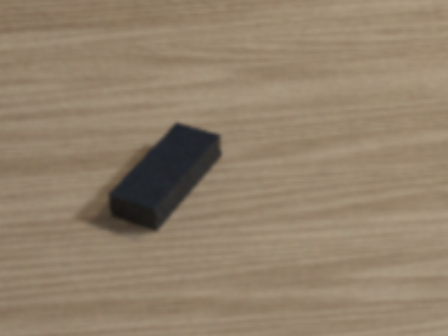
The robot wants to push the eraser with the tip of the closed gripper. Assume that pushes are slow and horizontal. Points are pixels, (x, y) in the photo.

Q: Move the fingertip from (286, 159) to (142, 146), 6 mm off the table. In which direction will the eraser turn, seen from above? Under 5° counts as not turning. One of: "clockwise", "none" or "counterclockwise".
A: counterclockwise
